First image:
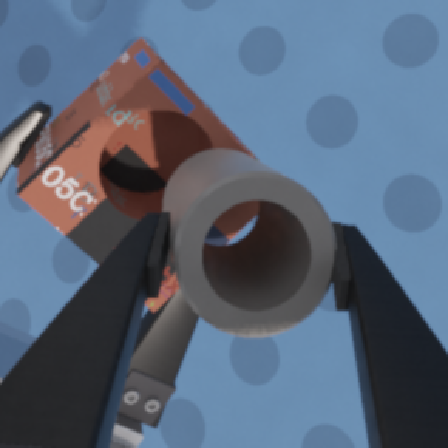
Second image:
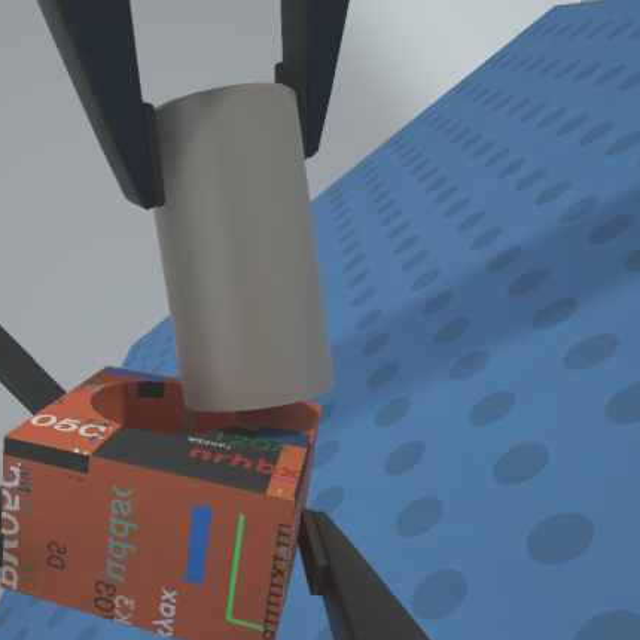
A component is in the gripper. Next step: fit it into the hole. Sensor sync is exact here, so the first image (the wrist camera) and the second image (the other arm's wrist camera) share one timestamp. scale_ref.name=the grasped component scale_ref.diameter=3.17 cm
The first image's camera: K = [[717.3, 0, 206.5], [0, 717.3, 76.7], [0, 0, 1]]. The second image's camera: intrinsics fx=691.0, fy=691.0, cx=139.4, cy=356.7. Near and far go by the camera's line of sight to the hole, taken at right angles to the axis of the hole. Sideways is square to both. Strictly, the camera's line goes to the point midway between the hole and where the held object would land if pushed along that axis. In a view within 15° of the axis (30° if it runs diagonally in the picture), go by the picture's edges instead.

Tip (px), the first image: [220, 206]

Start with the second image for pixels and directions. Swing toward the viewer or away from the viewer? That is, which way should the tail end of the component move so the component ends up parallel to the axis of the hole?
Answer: Toward
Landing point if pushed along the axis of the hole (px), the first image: [216, 199]

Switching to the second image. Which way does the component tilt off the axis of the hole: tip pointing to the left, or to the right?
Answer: Right

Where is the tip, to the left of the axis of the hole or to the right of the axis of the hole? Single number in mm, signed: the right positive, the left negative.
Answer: 20
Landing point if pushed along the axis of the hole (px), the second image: [255, 414]
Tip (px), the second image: [258, 393]

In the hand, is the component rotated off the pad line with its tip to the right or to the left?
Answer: Left
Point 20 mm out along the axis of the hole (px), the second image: [172, 315]
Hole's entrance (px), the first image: [158, 166]
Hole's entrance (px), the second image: [164, 405]
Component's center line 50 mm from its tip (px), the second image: [223, 155]
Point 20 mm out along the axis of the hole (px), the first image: [171, 195]
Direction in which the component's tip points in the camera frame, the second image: [0.16, 0.98, 0.11]

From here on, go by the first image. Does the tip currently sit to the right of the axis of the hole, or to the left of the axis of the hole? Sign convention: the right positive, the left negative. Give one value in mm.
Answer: 10

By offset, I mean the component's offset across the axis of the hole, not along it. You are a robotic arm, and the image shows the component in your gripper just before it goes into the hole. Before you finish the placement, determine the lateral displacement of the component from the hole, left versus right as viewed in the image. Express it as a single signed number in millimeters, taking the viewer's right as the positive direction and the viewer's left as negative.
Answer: +10 mm
